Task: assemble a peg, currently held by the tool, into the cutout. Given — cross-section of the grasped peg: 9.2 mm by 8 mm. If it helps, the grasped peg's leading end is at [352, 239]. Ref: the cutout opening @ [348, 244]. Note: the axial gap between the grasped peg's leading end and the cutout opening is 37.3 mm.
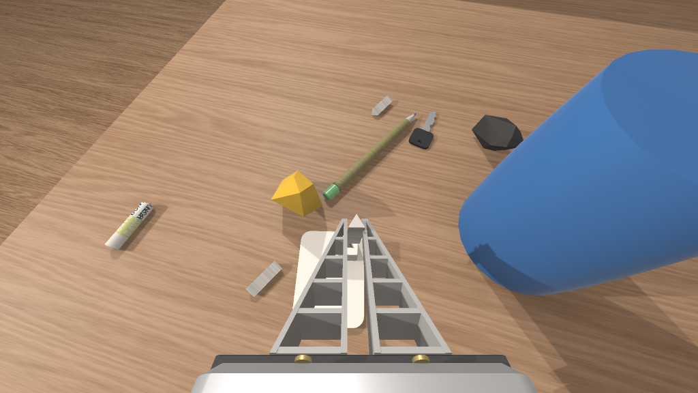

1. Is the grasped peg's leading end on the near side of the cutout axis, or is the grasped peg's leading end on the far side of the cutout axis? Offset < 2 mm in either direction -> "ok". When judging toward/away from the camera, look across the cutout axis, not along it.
near side
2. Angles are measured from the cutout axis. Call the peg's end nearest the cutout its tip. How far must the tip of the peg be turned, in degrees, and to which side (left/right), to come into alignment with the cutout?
3.7 degrees, right
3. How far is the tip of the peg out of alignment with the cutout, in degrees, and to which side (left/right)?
3.7 degrees, left
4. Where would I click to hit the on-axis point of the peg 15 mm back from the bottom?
[354, 231]
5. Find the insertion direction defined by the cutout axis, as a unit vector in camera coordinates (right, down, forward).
[0.00, 0.47, 0.88]
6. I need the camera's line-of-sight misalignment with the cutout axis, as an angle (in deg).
17.2
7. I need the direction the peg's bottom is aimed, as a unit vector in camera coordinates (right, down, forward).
[-0.06, 0.46, 0.89]
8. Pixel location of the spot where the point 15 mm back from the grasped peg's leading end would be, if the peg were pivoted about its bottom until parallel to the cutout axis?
[352, 231]
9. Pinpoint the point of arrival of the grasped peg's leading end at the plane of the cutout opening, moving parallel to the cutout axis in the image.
[351, 254]
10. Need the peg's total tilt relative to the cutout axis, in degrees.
3.7
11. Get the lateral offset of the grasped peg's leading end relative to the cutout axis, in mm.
8.9
